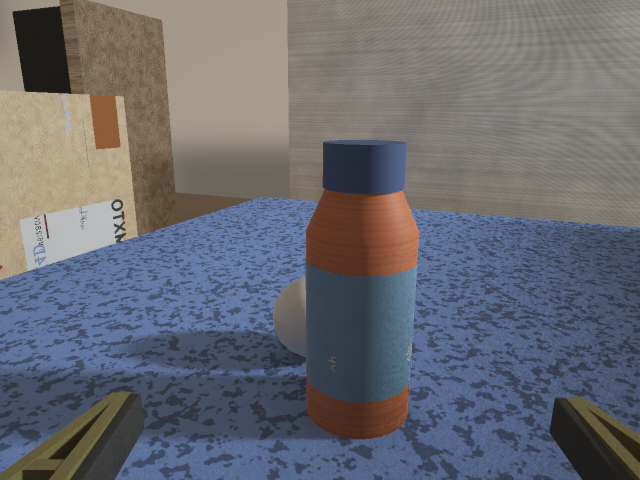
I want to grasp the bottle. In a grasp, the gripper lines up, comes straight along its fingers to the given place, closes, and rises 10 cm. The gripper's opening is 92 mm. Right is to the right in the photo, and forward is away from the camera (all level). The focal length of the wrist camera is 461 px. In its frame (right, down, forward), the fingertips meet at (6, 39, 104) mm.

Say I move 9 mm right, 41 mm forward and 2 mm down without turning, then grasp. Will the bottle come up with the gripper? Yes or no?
No

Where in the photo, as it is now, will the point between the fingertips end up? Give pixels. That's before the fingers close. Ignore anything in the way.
(366, 337)

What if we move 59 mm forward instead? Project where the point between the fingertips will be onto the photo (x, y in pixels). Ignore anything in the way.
(337, 306)

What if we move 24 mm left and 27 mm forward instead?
(257, 351)
